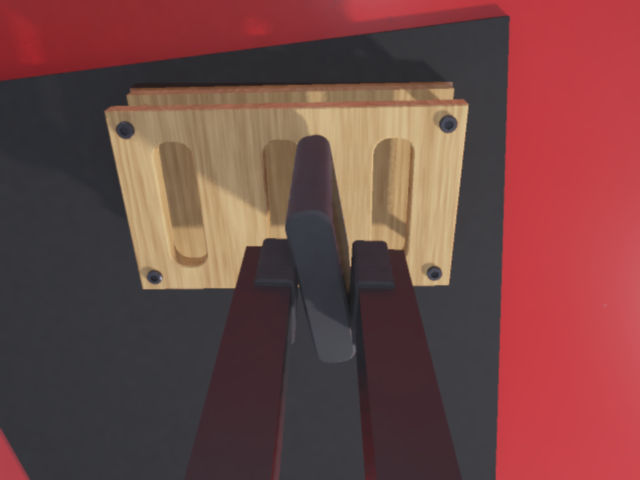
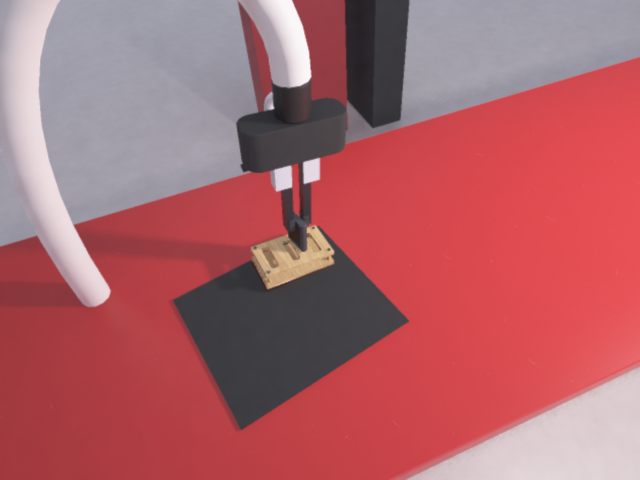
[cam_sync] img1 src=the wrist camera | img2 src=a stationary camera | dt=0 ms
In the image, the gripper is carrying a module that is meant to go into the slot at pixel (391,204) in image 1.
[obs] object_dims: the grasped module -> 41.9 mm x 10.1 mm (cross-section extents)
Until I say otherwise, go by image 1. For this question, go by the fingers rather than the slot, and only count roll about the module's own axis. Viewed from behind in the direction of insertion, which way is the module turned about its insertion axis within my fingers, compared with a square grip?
Anticlockwise
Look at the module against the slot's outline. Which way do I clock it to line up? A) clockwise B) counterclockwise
A
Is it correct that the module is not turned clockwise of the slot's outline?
Yes
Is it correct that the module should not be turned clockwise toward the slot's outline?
No
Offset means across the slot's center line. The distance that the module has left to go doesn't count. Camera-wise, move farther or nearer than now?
Farther
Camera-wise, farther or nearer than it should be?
Nearer
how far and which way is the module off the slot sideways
20.7 mm left
